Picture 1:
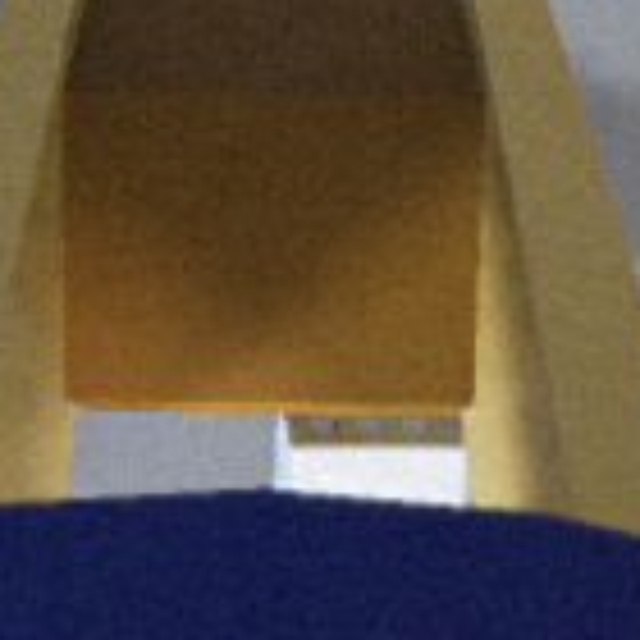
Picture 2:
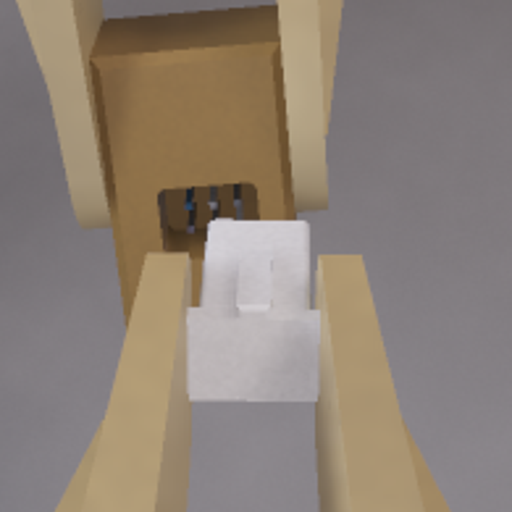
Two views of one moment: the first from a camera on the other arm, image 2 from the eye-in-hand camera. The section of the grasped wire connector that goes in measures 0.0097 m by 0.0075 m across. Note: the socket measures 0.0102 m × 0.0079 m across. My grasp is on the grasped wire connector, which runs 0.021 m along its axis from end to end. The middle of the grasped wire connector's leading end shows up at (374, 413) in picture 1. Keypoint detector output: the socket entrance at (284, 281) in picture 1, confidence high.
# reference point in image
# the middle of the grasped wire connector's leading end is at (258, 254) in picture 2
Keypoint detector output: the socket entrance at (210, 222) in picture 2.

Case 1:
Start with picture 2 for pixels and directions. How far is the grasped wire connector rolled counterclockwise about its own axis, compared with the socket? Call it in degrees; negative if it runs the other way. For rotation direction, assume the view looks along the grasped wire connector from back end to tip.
-5.2
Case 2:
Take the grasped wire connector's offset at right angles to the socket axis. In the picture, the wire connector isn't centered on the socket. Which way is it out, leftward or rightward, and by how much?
Rightward, 5 mm
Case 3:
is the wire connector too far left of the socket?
no
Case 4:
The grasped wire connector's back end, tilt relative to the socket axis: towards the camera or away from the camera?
Away
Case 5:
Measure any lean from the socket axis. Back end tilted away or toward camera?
away
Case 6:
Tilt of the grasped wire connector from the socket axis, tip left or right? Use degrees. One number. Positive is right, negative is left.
1.3
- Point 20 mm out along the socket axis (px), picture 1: (279, 620)
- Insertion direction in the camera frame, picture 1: [0.00, -0.96, -0.28]
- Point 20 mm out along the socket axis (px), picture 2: (203, 304)
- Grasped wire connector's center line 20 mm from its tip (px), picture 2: (253, 353)
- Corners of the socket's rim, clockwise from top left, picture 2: (156, 189), (256, 181), (262, 253), (164, 261)
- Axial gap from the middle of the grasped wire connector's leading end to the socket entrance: 8 mm
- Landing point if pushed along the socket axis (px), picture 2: (258, 224)
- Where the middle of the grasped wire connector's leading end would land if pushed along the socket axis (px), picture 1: (377, 278)
